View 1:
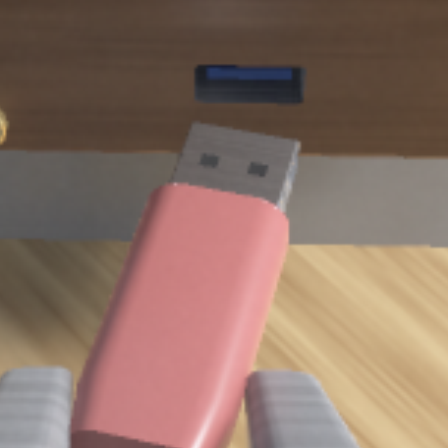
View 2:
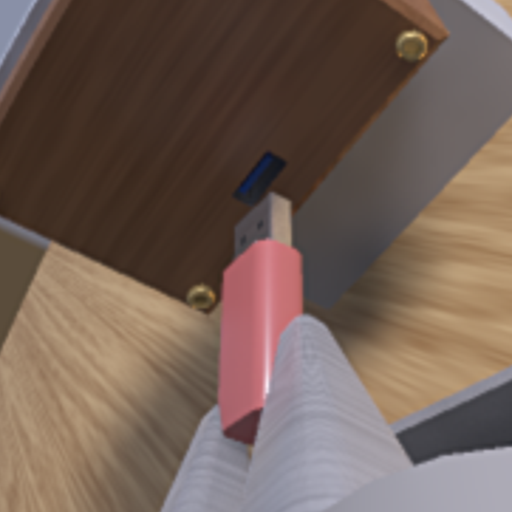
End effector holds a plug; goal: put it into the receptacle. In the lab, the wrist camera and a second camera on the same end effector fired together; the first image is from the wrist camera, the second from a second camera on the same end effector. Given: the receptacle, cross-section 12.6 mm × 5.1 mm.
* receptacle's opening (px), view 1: (249, 84)
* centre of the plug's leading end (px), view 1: (244, 144)
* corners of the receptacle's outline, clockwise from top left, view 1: (194, 64), (306, 66), (302, 104), (193, 102)
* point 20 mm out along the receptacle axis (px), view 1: (255, 196)
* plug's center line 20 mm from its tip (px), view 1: (200, 276)
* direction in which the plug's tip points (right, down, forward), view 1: [0.26, -0.76, 0.59]
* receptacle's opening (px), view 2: (259, 179)
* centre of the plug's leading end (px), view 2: (262, 213)
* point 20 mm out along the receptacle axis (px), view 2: (265, 239)
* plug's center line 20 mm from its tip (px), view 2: (261, 301)
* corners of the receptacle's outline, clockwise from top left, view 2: (267, 149), (289, 162), (252, 207), (230, 196)
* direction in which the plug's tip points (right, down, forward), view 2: [0.01, -0.86, 0.50]
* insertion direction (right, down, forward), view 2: [-0.05, -0.70, 0.71]
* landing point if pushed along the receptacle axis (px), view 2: (259, 183)
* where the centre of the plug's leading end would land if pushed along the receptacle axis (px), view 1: (242, 88)
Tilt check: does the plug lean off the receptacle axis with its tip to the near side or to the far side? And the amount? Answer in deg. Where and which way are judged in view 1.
5° to the near side
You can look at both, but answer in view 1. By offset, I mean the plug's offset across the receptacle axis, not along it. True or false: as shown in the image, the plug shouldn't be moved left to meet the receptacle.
True
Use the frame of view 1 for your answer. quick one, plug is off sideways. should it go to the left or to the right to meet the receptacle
to the right
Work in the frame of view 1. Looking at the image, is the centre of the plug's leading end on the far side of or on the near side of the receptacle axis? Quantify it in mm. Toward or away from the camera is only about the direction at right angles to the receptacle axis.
0.5 mm to the far side
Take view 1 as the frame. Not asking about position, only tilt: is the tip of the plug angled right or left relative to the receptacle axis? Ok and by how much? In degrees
15° right
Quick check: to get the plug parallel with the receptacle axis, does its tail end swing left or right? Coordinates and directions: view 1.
right
